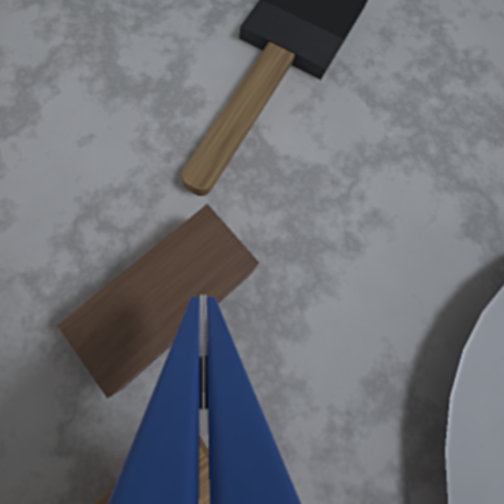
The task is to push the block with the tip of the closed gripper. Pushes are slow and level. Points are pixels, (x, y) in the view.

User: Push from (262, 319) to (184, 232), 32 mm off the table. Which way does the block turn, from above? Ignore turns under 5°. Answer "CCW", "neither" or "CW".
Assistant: CCW
